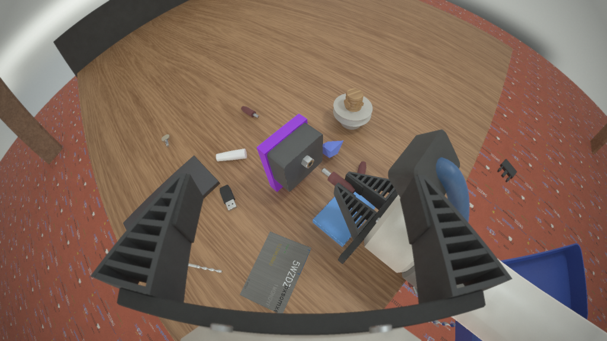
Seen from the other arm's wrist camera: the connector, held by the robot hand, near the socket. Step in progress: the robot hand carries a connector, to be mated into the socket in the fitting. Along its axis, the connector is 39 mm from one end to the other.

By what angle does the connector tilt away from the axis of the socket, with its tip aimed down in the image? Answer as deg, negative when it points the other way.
0
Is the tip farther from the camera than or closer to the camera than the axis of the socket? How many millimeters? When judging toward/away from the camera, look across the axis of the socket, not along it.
Hard to tell from this view: somewhere between 17 mm closer and 5 mm closer. A closer look or another angle would help.
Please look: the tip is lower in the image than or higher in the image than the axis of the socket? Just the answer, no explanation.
higher
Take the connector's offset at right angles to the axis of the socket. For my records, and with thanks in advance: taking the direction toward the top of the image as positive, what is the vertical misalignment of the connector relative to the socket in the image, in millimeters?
+3 mm
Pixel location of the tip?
(322, 169)
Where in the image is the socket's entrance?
(310, 163)
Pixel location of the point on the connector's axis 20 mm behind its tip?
(338, 181)
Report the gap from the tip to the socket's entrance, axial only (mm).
18
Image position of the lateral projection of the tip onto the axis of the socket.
(322, 173)
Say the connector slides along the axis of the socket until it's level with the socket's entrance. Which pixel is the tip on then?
(309, 159)
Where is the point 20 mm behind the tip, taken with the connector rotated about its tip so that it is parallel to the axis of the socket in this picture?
(338, 181)
